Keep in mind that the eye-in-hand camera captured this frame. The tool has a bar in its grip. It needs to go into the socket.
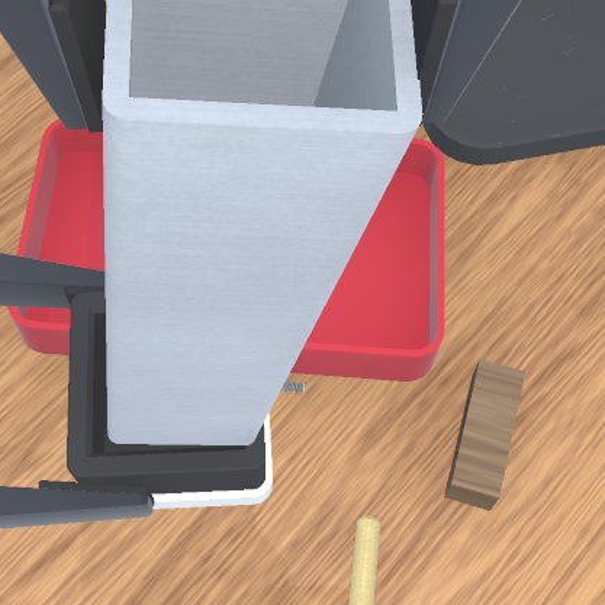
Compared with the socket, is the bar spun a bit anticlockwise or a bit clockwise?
clockwise
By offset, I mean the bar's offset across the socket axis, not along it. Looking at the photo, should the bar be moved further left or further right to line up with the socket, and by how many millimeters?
Further left, 4 mm
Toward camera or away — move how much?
1 mm away from the camera.
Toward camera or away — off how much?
1 mm toward the camera.
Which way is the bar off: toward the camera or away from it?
Toward the camera, 1 mm.
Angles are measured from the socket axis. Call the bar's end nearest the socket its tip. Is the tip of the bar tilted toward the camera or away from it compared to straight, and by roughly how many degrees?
Away from the camera, 2°
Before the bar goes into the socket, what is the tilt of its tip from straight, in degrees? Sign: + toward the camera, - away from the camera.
-2°
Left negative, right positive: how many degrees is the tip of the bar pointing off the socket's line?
-7°
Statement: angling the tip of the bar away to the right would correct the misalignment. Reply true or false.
true
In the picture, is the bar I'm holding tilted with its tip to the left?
Yes
